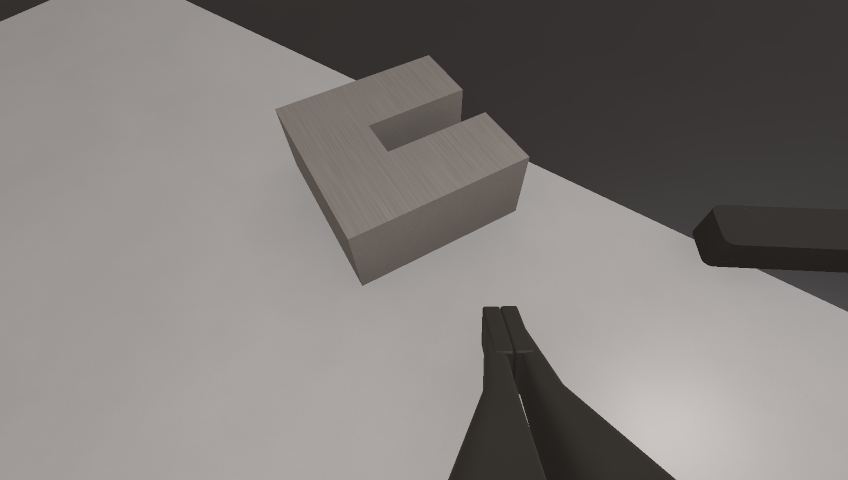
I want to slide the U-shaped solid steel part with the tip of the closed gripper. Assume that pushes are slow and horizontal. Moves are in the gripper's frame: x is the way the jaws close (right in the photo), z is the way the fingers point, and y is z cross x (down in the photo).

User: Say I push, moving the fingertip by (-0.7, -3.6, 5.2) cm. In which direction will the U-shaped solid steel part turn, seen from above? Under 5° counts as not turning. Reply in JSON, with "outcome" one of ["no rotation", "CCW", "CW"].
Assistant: {"outcome": "CCW"}

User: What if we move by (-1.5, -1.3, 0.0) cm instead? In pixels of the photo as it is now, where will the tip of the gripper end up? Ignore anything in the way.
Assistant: (454, 292)
